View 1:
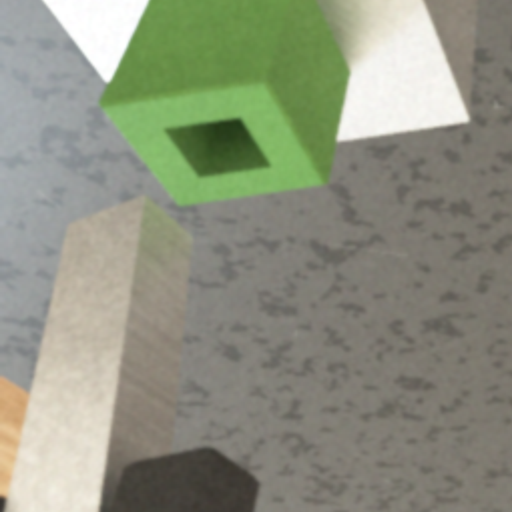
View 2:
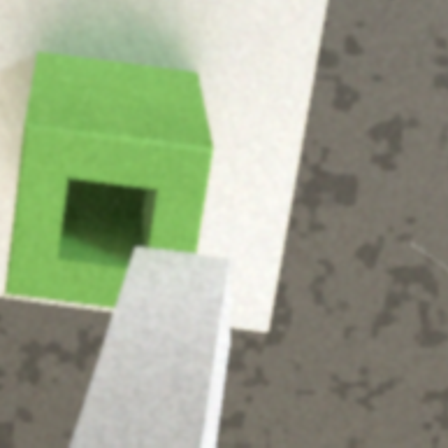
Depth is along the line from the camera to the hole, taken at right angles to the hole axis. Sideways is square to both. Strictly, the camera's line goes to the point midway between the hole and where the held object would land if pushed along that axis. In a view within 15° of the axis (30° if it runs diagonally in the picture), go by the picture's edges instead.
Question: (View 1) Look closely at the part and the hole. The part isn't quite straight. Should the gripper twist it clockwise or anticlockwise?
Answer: clockwise

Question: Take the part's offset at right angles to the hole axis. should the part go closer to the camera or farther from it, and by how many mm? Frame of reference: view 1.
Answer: closer to the camera, 4.0 mm

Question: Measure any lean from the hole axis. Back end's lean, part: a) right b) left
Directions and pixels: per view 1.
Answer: a

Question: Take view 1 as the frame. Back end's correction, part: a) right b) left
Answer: b

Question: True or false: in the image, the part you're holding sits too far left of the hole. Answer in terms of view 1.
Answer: True

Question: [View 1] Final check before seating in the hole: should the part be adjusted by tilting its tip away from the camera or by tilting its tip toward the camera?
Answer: It should be adjusted by tilting its tip 6° toward the camera.

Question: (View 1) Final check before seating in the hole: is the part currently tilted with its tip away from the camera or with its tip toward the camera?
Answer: It is tilted with its tip 6° away from the camera.
